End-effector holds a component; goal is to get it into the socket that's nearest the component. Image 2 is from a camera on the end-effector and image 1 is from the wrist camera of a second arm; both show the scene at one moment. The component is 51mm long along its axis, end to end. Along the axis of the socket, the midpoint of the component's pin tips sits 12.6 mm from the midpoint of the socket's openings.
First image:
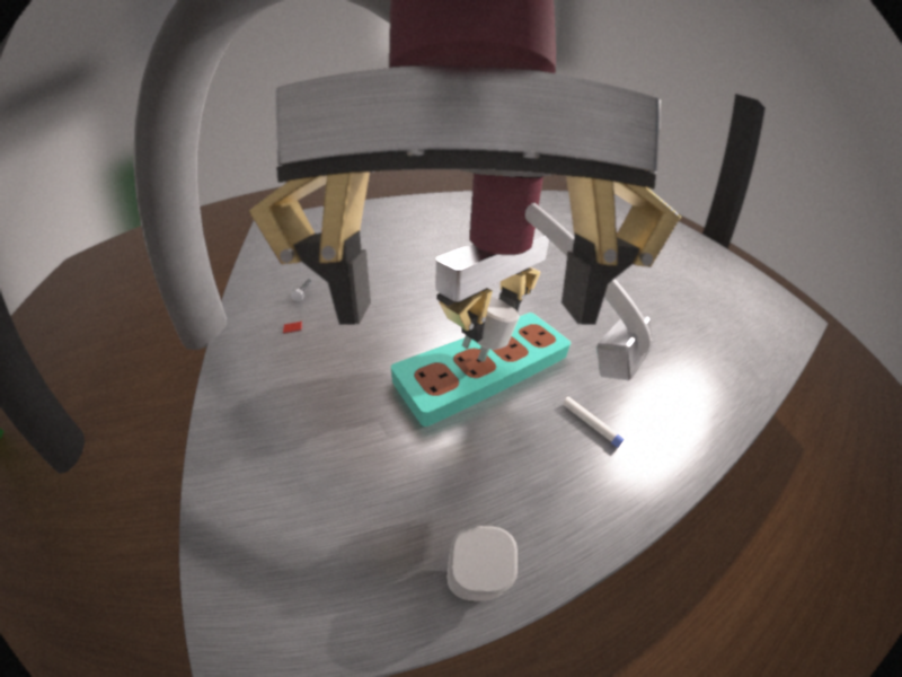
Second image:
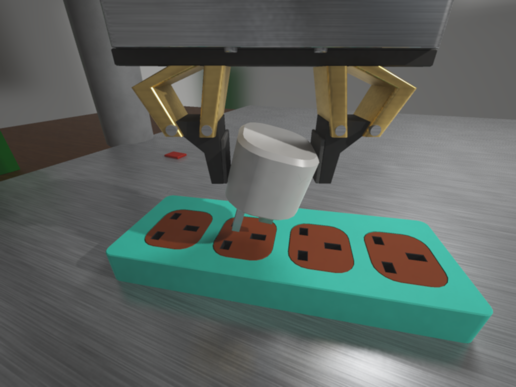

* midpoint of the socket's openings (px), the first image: [474, 362]
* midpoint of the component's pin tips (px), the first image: [478, 351]
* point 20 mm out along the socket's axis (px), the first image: [476, 347]
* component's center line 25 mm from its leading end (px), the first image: [487, 330]
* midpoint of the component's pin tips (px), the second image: [252, 218]
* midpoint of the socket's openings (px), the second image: [246, 235]
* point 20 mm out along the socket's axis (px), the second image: [245, 207]
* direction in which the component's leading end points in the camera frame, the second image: [-0.26, 0.81, 0.52]
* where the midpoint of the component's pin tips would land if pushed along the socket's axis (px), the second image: [253, 235]
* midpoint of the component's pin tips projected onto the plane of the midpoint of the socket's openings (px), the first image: [477, 360]
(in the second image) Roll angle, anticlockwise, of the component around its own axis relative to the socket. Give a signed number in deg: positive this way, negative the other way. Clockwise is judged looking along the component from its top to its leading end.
12
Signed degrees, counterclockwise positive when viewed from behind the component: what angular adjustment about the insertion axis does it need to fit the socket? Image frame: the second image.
-12
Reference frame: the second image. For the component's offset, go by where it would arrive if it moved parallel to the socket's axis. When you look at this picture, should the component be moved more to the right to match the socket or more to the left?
left
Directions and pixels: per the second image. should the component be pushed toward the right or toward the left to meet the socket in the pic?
toward the left
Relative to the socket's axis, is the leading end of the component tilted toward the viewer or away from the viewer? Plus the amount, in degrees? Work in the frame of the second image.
5 deg away
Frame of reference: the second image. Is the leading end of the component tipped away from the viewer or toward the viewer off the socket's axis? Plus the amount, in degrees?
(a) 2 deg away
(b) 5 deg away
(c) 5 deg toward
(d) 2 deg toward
b
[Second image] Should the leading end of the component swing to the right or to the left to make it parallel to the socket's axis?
right
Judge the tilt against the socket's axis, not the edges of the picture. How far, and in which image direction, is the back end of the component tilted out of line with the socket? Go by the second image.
15° to the right
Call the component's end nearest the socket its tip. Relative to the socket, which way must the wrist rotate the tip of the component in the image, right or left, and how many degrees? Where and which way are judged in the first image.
Right, 13 degrees
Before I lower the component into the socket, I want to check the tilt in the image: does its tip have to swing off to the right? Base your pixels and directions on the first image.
Yes
